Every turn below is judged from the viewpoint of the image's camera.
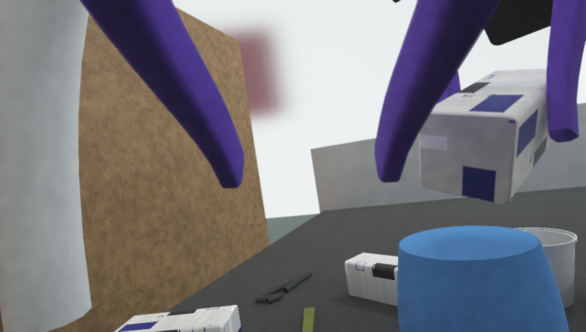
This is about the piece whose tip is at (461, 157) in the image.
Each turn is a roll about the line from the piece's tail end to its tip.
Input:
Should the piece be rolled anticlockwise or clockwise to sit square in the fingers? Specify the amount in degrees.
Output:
anticlockwise, 14°
